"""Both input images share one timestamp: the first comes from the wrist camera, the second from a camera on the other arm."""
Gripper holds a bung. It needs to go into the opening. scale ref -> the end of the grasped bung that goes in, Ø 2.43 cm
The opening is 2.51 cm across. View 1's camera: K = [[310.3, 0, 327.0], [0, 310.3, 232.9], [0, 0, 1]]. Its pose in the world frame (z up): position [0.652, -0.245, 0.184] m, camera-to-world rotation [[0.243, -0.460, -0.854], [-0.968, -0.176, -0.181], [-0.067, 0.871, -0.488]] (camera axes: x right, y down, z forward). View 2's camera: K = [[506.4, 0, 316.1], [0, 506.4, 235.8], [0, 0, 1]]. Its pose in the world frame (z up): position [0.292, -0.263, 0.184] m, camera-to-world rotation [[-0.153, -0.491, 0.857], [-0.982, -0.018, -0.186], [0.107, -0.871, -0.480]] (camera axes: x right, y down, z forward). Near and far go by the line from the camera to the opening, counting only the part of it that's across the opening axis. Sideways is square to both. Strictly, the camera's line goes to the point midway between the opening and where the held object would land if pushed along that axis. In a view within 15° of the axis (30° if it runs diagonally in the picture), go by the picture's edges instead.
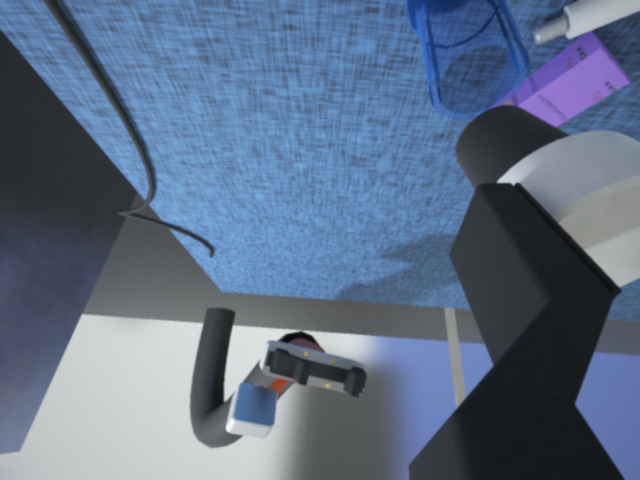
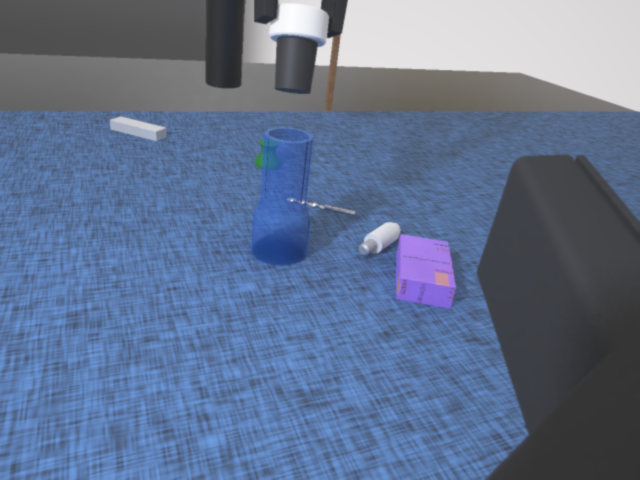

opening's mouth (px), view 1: [476, 83]

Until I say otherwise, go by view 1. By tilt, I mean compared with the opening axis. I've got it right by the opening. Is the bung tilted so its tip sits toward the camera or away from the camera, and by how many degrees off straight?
Tip away from the camera, 11°

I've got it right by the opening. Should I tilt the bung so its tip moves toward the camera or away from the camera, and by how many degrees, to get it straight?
Tip toward the camera, 11°
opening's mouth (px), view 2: [288, 134]

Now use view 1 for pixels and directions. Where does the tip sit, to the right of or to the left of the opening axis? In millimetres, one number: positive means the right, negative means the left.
0.1

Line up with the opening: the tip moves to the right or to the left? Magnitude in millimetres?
0.1 mm left
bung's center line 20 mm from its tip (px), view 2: [296, 56]
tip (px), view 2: [292, 91]
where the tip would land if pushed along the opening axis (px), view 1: [477, 83]
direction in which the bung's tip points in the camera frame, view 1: [-0.08, -0.68, 0.73]
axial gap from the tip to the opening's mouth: 27.1 mm
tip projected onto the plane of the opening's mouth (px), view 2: [288, 134]
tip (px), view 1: [492, 141]
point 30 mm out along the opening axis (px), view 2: [292, 86]
